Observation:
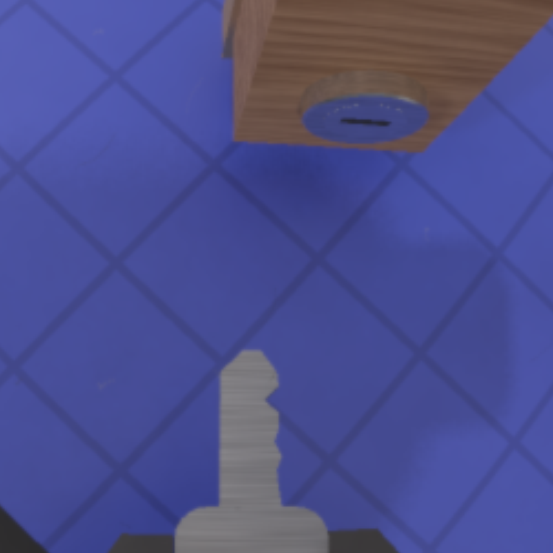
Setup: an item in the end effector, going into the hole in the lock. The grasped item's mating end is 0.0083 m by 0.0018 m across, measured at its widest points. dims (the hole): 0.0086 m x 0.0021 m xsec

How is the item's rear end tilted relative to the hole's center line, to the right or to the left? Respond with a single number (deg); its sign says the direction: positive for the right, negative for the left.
2
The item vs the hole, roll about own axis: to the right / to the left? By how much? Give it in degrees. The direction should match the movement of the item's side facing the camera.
3° left
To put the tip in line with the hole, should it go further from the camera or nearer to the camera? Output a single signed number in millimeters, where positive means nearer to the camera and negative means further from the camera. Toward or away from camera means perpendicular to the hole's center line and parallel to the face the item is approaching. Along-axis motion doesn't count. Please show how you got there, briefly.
Tip at (251, 352), hole at (365, 121)
Gap along the axis ≈ 40.0 mm
Pushed straight in, it lands at (253, 81)
Its miss has a component of 42.6 px nearer to the camera
Scale that way ≈ 2.57 px/mm
Offset = 42.6 / 2.57 = 16.6 mm
Answer: -16.6
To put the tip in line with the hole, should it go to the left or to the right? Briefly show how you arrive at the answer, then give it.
Tip at (251, 352), hole at (365, 121)
Gap along the axis ≈ 40.0 mm
Pushed straight in, it lands at (253, 81)
Its miss has a component of 110.6 px to the left
Scale that way ≈ 6.29 px/mm
Offset = 110.6 / 6.29 = 17.6 mm
Answer: Right
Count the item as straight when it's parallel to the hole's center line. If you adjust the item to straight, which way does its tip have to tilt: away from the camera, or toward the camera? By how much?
Toward the camera, 11 degrees
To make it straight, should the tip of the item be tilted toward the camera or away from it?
The tip should be tilted 11° toward the camera.
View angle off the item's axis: 73°
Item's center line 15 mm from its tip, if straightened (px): (248, 463)
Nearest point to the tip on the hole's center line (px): (372, 362)
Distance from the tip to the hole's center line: 24.2 mm
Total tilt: 11°
